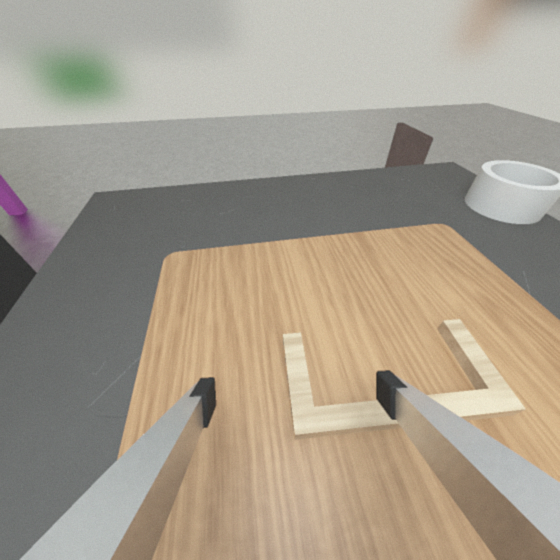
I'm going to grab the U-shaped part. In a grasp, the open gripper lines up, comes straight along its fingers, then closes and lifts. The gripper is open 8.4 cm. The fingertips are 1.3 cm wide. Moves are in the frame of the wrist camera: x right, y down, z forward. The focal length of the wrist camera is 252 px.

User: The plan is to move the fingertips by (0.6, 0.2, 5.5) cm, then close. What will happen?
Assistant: It's held firmly, and lifts cleanly.

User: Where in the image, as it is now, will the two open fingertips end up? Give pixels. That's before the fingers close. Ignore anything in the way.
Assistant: (242, 361) and (355, 357)
